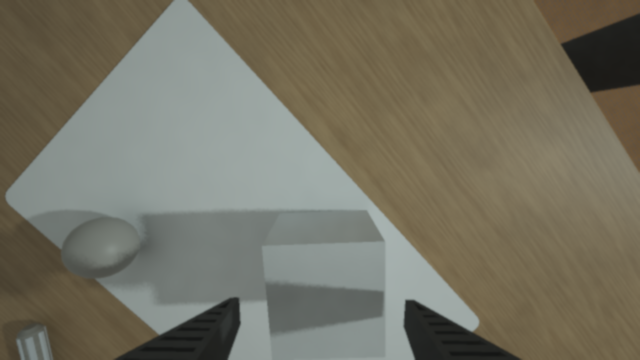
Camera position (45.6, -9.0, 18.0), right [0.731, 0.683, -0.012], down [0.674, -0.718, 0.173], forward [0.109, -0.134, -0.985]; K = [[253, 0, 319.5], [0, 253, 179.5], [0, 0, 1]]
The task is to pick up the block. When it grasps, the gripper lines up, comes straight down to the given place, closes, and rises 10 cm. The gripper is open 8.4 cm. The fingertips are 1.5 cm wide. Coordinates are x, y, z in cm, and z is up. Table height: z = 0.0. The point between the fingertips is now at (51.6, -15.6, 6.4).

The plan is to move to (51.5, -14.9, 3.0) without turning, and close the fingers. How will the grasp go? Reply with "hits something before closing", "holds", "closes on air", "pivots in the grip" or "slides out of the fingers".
holds

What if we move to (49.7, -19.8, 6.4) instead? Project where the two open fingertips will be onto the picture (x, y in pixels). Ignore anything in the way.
(161, 340) and (320, 342)
